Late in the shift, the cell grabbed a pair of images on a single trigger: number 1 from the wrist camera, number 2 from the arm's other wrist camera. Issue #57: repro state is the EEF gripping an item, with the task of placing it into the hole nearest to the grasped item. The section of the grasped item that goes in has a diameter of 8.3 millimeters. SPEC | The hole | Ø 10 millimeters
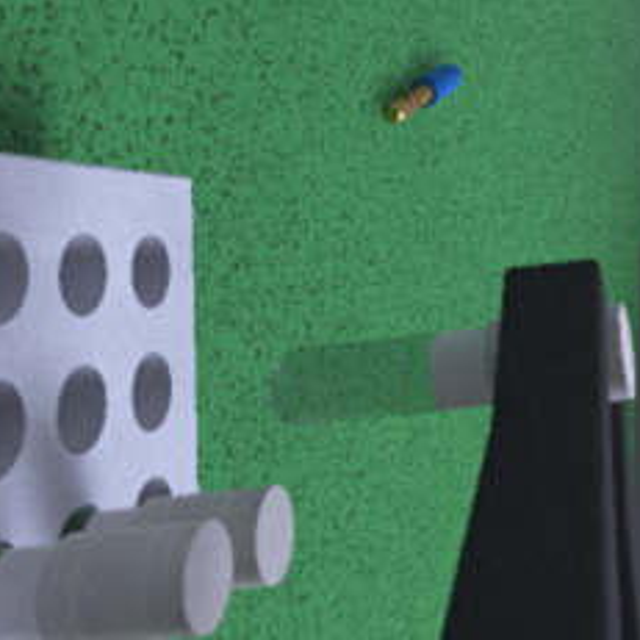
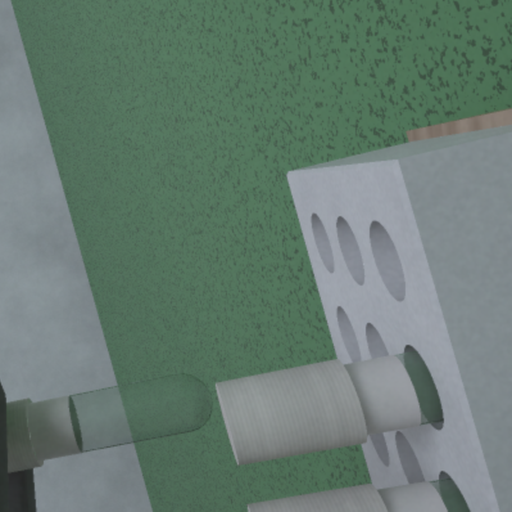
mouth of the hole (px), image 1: [83, 408]
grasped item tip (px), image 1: [271, 390]
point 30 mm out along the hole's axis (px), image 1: [324, 381]
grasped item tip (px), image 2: [211, 396]
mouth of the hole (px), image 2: [380, 358]
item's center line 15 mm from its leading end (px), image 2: [110, 416]
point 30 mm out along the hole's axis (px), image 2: [167, 399]
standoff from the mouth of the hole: 23.8 mm
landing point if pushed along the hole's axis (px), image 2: [382, 363]
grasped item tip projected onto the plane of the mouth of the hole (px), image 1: [79, 411]

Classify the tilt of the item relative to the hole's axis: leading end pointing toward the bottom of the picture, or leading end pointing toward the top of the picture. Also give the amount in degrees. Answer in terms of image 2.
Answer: 0°
